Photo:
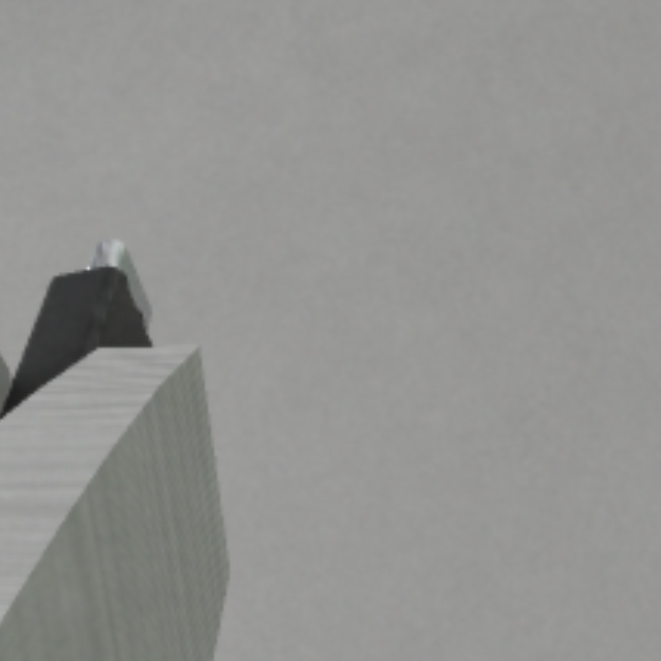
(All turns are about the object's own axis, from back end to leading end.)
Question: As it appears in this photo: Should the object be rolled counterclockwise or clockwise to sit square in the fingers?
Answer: Clockwise

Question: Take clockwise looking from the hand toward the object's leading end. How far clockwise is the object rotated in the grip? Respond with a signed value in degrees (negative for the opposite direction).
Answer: -9

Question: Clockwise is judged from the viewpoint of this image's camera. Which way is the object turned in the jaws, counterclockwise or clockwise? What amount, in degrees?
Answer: Counterclockwise, 9°
